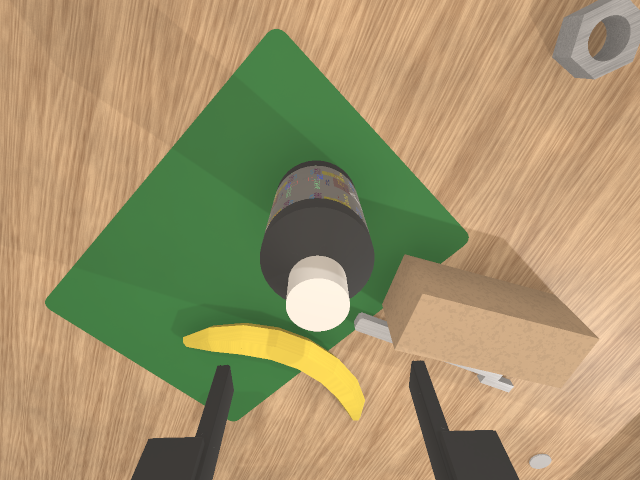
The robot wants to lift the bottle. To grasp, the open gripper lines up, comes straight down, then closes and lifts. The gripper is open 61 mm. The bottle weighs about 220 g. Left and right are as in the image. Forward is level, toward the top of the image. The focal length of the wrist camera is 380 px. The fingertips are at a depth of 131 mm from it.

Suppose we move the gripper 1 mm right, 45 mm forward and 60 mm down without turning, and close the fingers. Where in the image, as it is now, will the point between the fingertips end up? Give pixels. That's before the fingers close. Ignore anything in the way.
(321, 194)

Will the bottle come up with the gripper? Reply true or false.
false

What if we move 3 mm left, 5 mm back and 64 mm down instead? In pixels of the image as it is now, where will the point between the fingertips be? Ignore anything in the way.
(312, 285)

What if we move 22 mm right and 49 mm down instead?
(366, 293)

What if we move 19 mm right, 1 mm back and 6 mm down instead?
(374, 364)

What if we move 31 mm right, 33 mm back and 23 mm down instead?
(390, 390)
